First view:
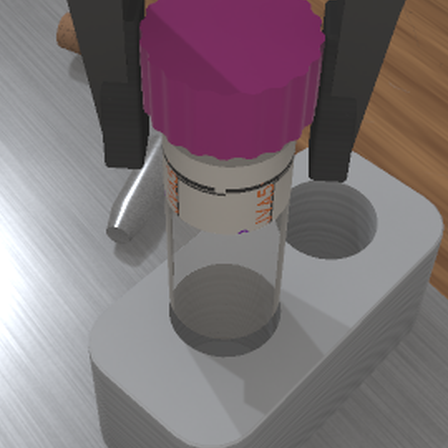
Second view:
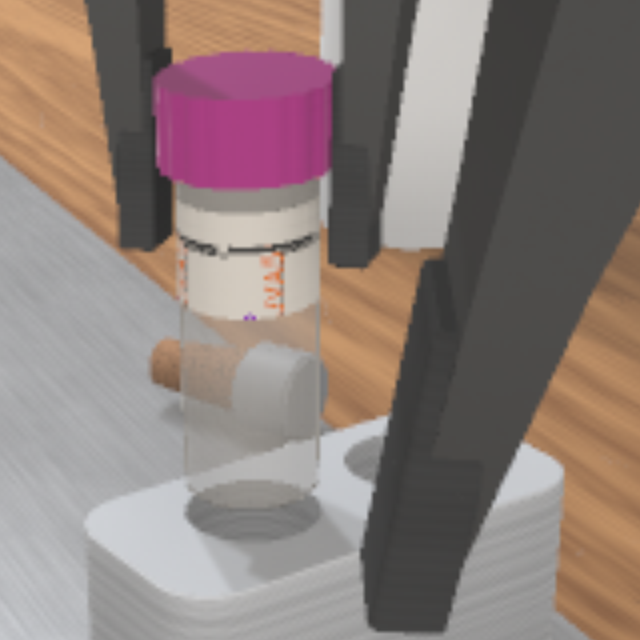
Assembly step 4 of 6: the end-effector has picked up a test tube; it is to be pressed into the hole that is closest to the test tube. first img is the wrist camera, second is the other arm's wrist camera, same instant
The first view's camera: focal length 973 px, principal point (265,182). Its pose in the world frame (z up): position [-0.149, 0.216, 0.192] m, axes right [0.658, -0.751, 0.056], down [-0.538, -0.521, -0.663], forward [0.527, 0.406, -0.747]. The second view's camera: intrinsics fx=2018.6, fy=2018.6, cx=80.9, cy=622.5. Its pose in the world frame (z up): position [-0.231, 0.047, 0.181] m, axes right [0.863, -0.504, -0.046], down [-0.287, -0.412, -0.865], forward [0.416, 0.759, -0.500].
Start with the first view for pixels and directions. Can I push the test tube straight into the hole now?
Yes. It's lined up and straight, so push it straight in.
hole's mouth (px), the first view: (225,308)
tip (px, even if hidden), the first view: (224,294)
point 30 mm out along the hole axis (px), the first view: (229,210)
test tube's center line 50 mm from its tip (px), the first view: (230,107)
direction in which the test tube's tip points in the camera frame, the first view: [-0.05, 0.66, 0.75]
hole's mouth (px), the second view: (253,510)
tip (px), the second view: (252,483)
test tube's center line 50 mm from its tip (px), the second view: (247,177)
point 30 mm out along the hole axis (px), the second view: (252,334)
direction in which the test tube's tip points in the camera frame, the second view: [0.06, 0.86, 0.50]
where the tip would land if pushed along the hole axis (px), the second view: (252,510)
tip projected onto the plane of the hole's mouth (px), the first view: (224,308)
